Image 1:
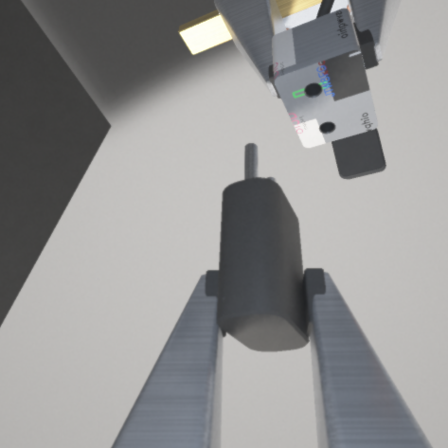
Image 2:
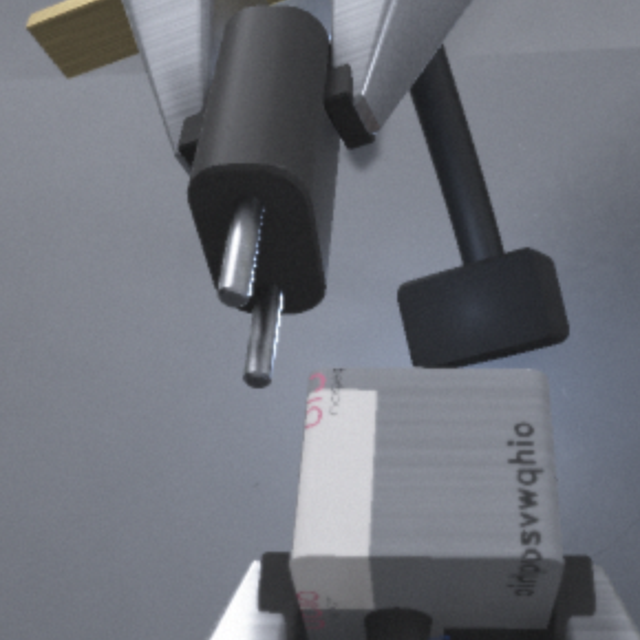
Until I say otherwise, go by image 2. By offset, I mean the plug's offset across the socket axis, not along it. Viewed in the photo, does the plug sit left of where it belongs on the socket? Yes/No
Yes
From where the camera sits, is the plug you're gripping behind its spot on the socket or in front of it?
Behind
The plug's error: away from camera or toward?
Away from the camera.
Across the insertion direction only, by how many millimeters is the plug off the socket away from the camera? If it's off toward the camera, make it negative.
+3.4 mm
